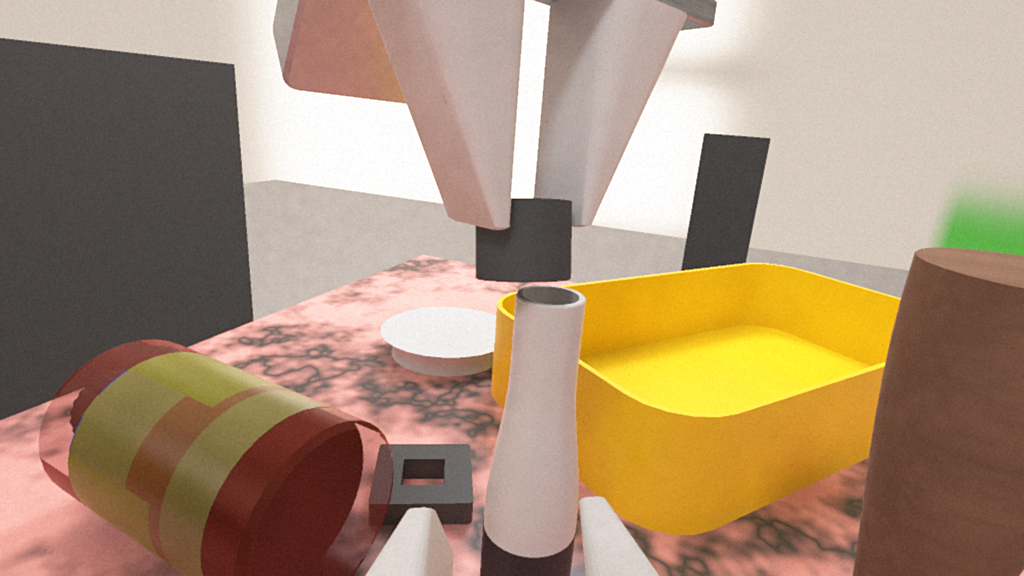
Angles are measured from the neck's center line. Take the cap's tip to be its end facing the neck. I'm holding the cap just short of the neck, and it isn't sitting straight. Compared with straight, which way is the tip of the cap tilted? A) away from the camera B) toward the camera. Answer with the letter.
B
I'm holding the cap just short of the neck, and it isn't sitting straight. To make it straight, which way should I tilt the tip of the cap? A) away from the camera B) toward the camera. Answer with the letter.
A
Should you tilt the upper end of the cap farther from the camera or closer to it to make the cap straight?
closer
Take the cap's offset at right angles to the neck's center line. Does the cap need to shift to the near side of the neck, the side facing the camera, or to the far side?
far
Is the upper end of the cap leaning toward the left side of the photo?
Yes
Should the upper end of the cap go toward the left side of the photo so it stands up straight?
No
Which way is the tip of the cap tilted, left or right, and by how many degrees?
Right, 4 degrees
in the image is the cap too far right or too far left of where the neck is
too far left
